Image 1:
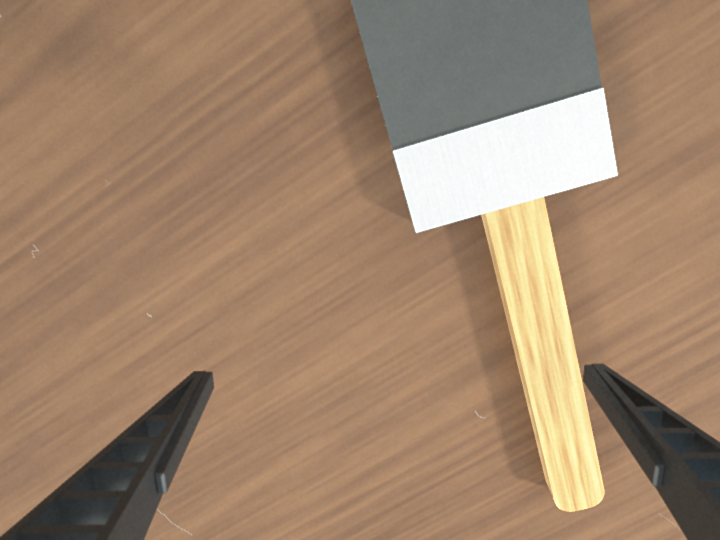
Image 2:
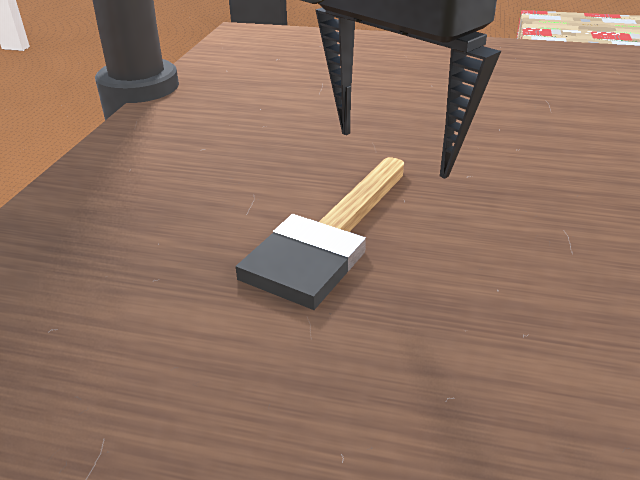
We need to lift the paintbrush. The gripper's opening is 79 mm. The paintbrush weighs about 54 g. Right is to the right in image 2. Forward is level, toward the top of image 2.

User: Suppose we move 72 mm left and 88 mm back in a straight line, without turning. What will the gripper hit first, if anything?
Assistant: Nothing
